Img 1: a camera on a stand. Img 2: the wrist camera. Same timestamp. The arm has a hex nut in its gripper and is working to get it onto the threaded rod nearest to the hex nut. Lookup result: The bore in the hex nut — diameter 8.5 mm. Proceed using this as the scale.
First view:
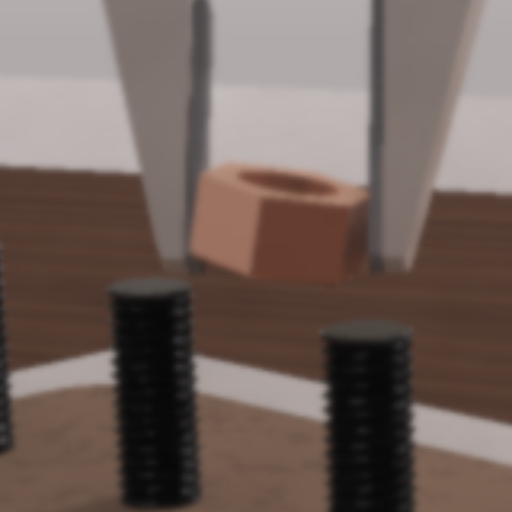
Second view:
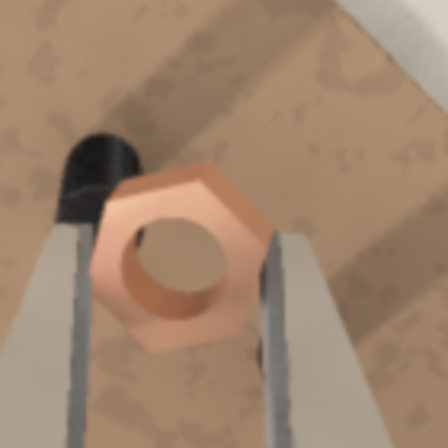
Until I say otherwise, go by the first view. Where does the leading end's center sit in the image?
x=276, y=263
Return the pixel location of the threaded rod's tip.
x=366, y=329
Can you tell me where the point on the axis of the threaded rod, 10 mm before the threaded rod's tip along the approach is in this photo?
x=362, y=210
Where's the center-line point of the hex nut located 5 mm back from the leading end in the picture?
x=285, y=204
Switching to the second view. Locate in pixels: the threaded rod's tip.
x=99, y=229
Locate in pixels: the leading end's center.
x=186, y=243
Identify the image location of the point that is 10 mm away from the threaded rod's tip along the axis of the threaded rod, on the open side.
x=97, y=267
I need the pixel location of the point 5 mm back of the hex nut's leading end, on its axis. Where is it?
x=177, y=262
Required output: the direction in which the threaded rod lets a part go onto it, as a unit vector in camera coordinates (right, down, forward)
[0.04, -0.36, 0.93]
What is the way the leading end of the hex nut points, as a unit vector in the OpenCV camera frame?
[0.22, -0.35, 0.91]
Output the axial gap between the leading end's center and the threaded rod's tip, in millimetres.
5.7 mm
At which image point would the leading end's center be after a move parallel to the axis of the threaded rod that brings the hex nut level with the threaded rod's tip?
x=183, y=223
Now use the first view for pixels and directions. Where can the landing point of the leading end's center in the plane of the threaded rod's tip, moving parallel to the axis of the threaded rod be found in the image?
x=279, y=332
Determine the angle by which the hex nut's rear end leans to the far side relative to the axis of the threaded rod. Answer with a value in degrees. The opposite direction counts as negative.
-1.2
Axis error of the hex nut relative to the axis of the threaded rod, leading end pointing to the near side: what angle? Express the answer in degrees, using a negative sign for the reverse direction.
-1.2
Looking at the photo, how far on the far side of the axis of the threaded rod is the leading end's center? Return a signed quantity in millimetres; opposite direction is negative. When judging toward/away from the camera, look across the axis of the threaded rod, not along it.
-0.2
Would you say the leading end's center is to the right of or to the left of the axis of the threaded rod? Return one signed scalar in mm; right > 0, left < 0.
-7.3
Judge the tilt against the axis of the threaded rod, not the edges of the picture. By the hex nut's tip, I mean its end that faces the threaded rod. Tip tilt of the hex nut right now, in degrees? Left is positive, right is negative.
+10.4°
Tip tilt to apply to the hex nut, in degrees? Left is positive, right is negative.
-10.4°
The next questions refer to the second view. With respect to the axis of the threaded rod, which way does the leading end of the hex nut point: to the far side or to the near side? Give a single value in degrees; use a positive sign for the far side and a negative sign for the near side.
1.1
